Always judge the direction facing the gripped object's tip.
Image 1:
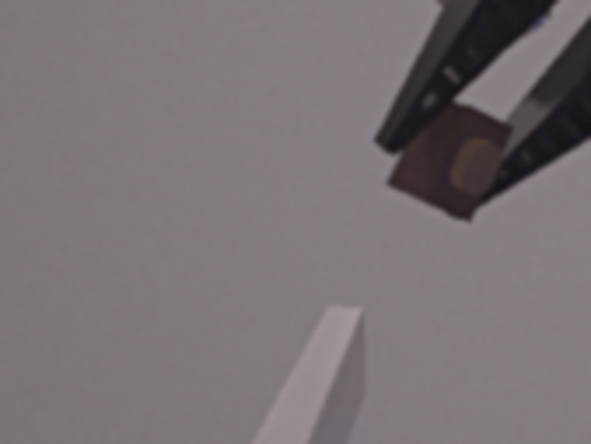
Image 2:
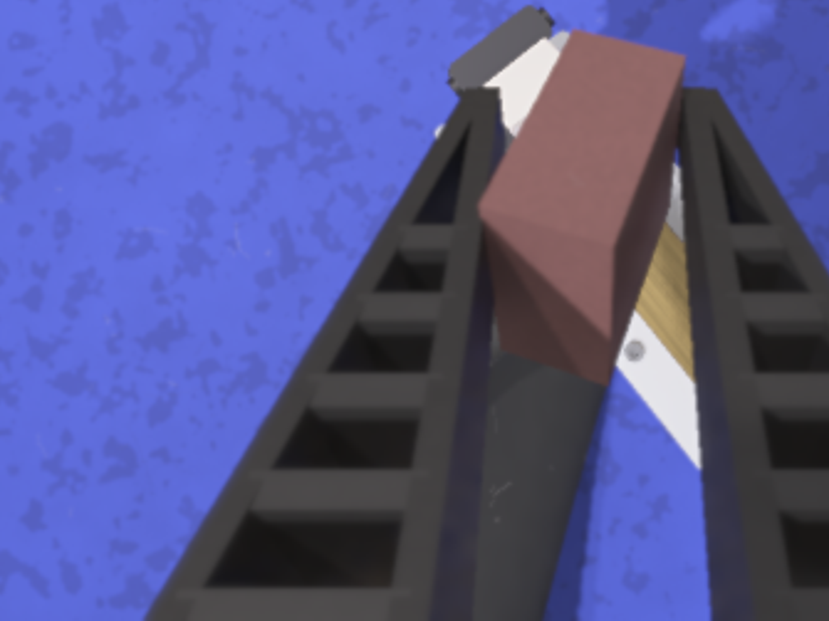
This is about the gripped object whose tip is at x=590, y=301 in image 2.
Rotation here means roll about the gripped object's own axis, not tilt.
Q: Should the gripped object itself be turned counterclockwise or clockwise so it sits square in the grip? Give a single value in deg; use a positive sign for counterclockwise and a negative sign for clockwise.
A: -19.3

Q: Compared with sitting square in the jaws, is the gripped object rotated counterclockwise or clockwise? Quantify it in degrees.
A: 19.3° counterclockwise
